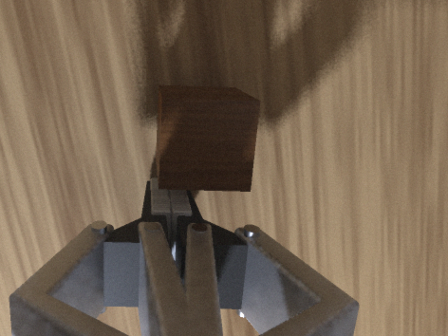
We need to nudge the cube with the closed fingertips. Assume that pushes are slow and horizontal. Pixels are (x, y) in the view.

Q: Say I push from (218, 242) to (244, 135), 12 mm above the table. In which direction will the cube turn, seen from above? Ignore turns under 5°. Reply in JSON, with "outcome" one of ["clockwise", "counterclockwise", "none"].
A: {"outcome": "counterclockwise"}
